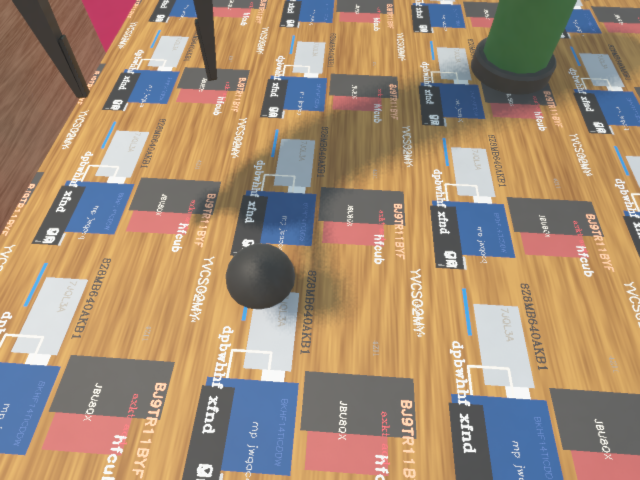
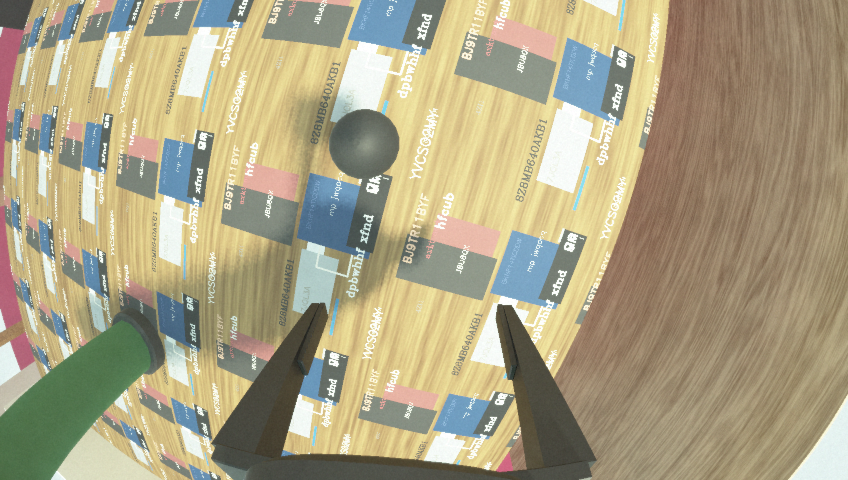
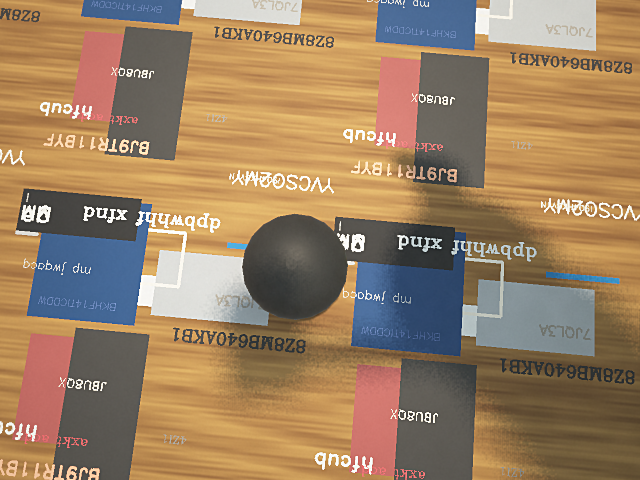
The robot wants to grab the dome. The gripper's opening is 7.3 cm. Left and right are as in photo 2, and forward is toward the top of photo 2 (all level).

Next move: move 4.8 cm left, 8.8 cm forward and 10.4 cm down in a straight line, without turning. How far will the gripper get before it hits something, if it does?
All the way
